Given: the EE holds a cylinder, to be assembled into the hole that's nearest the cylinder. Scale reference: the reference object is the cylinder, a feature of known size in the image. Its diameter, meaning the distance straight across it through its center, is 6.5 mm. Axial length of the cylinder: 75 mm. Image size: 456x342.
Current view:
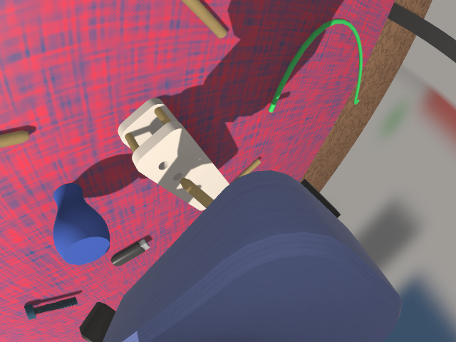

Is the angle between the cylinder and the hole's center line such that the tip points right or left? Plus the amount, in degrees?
12 deg left
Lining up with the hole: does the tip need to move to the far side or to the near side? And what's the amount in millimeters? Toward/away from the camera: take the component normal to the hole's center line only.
4.4 mm to the far side
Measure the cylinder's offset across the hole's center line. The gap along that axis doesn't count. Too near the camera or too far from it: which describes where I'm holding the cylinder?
Too near the camera.
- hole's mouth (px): [177, 176]
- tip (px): [182, 180]
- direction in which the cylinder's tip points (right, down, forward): [-0.73, -0.54, 0.40]
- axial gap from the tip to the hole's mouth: 6.8 mm
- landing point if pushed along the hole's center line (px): [177, 172]
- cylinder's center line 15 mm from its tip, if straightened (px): [195, 198]
